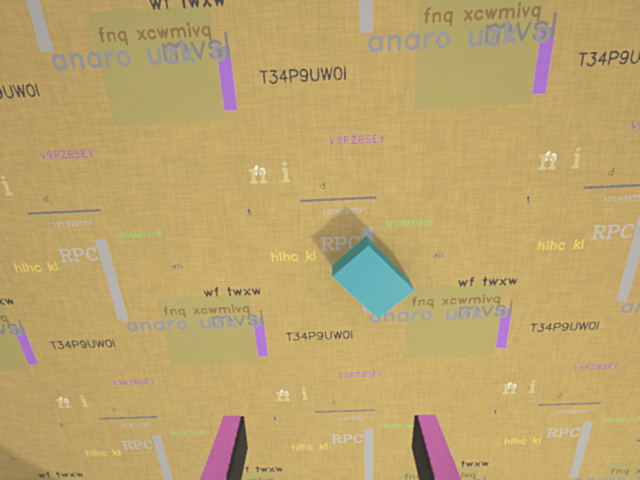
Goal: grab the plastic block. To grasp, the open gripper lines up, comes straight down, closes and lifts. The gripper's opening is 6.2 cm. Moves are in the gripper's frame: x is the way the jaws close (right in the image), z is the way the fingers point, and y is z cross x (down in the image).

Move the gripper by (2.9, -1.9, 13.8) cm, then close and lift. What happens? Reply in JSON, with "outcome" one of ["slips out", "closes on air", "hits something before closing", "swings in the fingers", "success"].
{"outcome": "slips out"}

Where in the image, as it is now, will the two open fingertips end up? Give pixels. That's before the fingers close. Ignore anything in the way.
(324, 241) and (417, 240)

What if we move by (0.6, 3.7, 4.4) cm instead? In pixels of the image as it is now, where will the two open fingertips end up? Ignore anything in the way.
(279, 413) and (401, 412)

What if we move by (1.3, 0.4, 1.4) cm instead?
(283, 410) and (435, 409)

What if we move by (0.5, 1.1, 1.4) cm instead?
(267, 423) and (416, 423)

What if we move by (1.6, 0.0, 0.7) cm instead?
(290, 416) and (450, 416)

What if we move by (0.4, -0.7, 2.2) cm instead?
(263, 374) and (411, 373)

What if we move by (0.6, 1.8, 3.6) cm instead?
(276, 396) and (407, 395)
